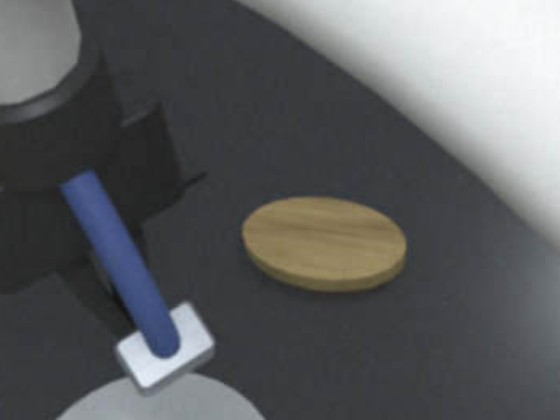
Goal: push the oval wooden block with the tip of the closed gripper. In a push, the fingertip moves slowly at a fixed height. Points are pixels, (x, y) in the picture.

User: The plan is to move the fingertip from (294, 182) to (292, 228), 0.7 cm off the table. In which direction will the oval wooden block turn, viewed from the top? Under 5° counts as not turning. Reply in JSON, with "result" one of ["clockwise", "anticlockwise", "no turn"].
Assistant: {"result": "anticlockwise"}
